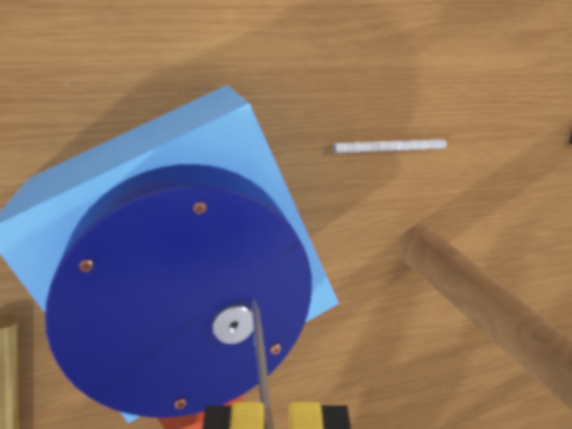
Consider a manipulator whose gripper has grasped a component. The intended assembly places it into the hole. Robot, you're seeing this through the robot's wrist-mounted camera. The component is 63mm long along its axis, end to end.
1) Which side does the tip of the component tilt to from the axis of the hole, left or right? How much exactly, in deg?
10° right
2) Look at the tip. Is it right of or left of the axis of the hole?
Right
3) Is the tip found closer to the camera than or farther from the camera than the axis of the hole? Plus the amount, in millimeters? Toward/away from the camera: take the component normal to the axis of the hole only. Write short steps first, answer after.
Tip at (254, 299), hole at (234, 326)
Gap along the axis ≈ 7.7 mm
Pushed straight in, it lands at (249, 286)
Its miss has a component of 32.6 px closer to the camera
Scale that way ≈ 2.32 px/mm
Offset = 32.6 / 2.32 = 14.1 mm
Answer: 14.1 mm closer
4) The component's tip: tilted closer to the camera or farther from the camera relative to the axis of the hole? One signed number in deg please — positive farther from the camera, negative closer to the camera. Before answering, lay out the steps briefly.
If it were straight, the component would be seen about 38° from end-on
It's seen about 52° from end-on
Its rear end leans 52 - 38 = 14° farther from the camera, so its tip points closer to the camera
Answer: -14
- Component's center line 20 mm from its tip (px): (260, 355)
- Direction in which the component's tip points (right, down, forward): [-0.13, -0.48, 0.87]
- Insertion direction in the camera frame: [-0.25, -0.23, 0.94]
